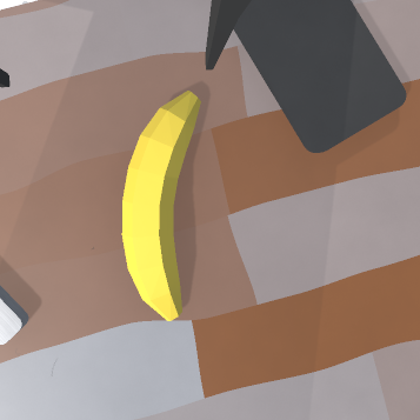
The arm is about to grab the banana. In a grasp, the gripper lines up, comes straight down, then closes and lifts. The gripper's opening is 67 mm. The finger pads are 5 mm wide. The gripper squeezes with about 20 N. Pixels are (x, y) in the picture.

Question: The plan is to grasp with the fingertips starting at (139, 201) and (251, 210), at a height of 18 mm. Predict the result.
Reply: A finger hits the banana on the way in.
